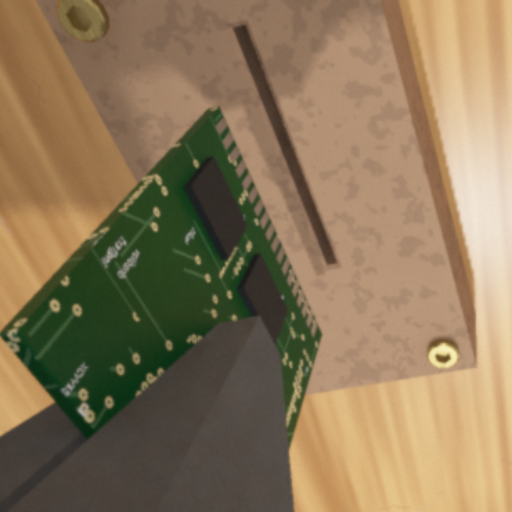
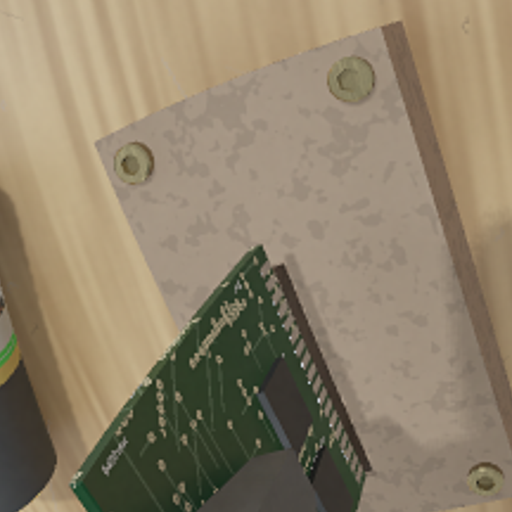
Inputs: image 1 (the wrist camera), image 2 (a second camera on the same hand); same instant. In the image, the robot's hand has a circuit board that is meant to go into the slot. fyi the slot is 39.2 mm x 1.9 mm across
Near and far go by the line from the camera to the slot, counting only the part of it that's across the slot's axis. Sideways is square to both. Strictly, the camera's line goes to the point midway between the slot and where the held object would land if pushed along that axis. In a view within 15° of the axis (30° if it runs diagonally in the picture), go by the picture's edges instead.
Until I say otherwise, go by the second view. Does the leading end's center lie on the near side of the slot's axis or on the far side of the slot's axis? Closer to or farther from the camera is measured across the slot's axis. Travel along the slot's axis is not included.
Near side
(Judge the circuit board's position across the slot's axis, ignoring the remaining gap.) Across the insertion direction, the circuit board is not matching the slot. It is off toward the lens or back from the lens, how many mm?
Toward the lens, 7.2 mm.
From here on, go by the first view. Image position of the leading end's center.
(272, 234)
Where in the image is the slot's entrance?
(290, 160)
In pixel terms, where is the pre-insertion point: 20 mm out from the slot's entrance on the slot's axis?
(257, 221)
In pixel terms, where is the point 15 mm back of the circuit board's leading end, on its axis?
(245, 289)
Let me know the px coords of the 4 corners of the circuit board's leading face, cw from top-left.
(208, 108), (220, 106), (322, 332), (313, 334)
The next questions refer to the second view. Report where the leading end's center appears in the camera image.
(311, 369)
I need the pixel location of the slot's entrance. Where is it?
(324, 378)
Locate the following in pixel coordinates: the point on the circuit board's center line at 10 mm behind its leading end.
(293, 408)
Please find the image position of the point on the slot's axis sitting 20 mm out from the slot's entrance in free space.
(293, 454)
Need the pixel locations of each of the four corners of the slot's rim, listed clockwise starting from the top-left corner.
(271, 268), (282, 265), (372, 472), (362, 475)
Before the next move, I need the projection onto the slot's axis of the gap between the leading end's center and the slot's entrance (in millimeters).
10.0
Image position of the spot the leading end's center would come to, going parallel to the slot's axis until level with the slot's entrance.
(327, 335)
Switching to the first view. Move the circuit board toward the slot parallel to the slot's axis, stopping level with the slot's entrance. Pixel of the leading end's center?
(286, 203)
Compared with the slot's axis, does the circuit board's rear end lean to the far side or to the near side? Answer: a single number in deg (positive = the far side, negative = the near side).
0
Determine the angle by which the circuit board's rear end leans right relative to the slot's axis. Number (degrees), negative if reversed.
0
